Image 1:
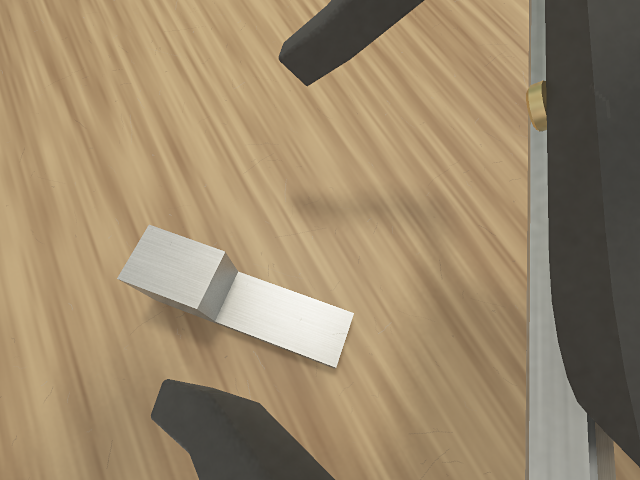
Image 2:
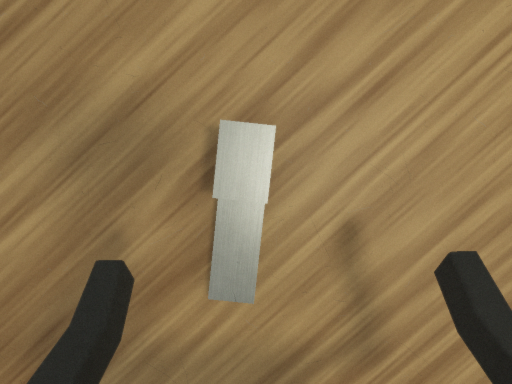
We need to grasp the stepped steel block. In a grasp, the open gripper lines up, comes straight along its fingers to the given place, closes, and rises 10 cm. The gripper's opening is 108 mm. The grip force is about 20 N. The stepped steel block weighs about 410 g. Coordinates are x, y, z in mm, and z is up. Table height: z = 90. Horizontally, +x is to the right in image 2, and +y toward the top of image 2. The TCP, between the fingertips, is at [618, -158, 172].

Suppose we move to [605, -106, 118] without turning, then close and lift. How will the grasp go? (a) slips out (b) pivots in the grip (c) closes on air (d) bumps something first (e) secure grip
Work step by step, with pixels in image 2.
Open fingertips: [138, 133] and [359, 128]
Their height above the table: 28 mm
Way in: clear.
The fingers overlap it by 23 mm from their tips.
Width at the pads: 28 mm
Once gripped, the pads press on it head-on.
Weight: about 410 g
Center of mass: [242, 190]
The pads can hold that.
Answer: e

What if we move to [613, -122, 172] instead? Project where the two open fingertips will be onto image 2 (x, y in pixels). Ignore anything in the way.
[110, 166] and [428, 159]

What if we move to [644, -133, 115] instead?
[219, 187] and [432, 182]

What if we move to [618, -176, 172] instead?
[131, 322] and [438, 314]

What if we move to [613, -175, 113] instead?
[161, 269] and [370, 264]

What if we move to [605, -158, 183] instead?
[75, 281] and [417, 272]
